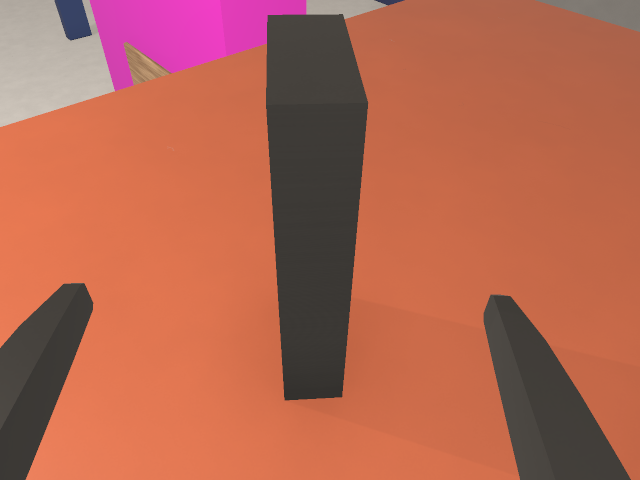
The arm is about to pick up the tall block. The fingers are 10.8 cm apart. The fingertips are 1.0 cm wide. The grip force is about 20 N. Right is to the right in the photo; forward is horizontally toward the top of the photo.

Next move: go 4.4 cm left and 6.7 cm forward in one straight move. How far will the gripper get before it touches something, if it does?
About 6.4 cm
